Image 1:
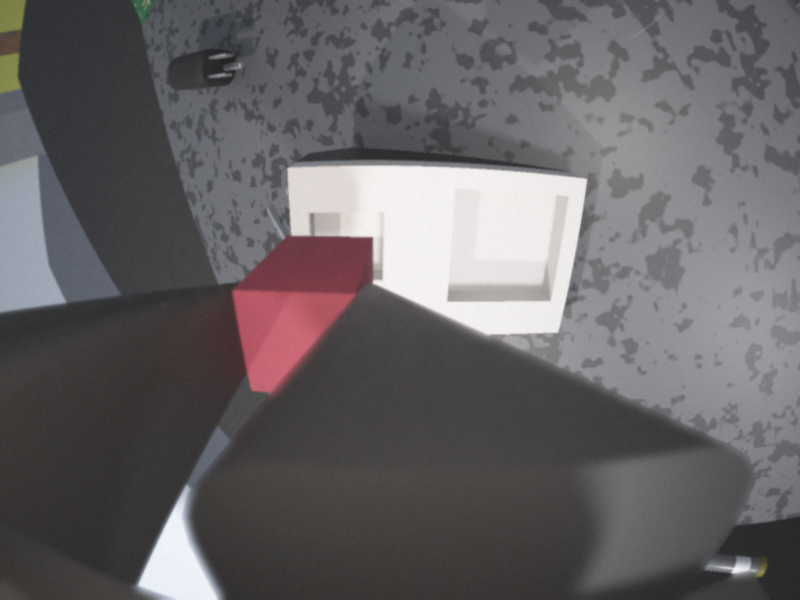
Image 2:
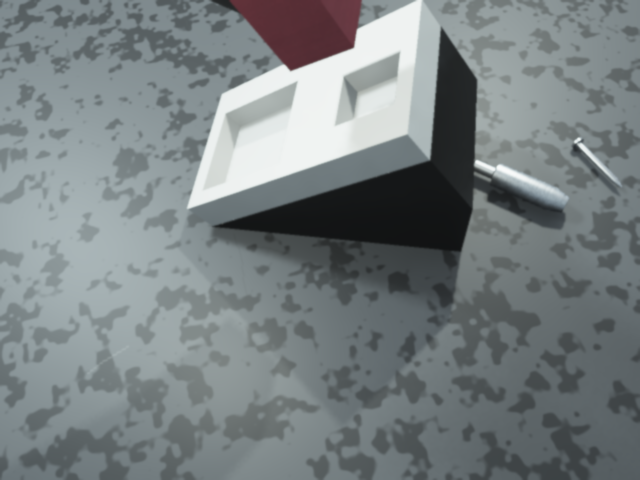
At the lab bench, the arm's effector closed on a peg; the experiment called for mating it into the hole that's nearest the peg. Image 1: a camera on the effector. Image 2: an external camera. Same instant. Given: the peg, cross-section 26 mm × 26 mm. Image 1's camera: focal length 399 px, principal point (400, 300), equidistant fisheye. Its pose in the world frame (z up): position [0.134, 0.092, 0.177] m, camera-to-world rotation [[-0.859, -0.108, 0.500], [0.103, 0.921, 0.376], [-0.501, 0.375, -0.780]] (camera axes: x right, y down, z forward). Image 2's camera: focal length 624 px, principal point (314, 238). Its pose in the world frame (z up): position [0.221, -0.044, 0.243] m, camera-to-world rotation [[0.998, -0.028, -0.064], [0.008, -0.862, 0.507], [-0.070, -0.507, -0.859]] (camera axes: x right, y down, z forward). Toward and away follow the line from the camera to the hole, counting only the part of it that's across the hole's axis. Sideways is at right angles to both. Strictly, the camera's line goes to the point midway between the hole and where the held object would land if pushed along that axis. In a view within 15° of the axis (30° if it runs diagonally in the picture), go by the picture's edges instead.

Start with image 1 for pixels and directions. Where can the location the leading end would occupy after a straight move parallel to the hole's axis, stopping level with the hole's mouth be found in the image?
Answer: (338, 245)

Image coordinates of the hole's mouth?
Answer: (347, 247)

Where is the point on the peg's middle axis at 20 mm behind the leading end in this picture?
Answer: (316, 306)

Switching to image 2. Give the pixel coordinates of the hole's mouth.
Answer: (366, 88)

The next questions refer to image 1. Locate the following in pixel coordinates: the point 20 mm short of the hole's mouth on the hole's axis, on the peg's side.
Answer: (343, 267)

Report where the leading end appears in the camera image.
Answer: (330, 277)

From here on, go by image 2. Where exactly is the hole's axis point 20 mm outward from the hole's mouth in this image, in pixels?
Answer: (336, 53)

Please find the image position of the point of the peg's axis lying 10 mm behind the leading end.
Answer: (311, 12)

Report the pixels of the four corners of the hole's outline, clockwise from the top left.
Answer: (342, 75), (400, 50), (393, 103), (333, 126)

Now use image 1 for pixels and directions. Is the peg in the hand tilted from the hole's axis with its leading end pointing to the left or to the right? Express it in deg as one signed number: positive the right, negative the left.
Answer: 5

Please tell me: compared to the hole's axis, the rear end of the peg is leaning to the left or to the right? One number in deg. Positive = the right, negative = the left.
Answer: -5

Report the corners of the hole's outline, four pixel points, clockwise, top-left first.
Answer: (309, 213), (383, 212), (383, 280), (313, 280)

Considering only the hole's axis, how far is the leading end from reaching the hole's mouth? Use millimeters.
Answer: 30.1 mm

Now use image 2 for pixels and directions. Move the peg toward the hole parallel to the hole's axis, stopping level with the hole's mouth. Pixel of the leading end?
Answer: (373, 87)

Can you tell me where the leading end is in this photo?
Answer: (326, 33)

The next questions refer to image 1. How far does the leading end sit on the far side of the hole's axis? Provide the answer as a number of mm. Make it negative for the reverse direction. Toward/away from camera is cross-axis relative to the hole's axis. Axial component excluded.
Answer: -0.2
